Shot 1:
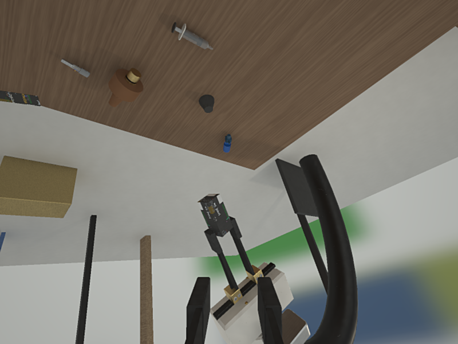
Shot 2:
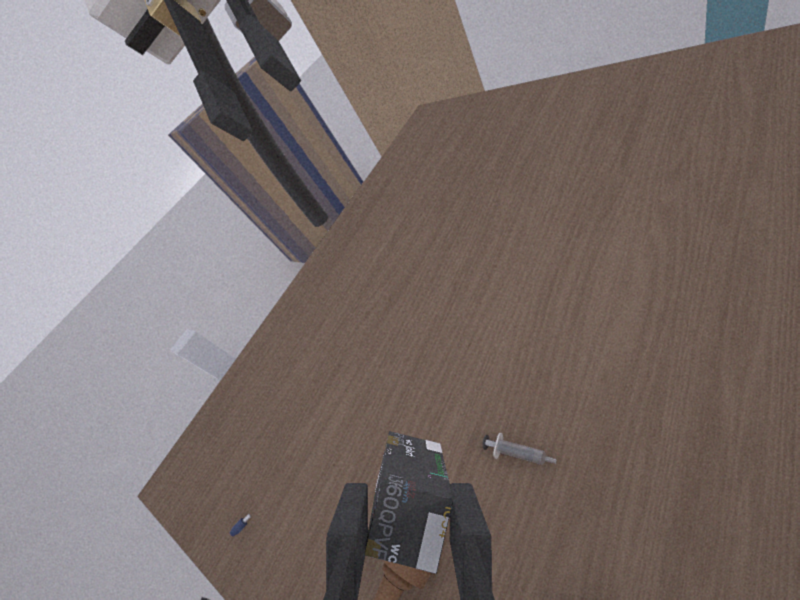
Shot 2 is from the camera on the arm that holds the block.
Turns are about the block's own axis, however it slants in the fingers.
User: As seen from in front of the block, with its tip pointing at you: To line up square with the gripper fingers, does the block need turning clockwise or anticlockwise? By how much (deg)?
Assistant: Clockwise, 14°
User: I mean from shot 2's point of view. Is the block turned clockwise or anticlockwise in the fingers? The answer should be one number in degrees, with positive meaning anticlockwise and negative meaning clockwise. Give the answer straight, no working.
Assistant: -14
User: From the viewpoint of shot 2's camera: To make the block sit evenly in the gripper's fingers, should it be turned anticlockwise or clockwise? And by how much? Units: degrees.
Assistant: Anticlockwise, 14°
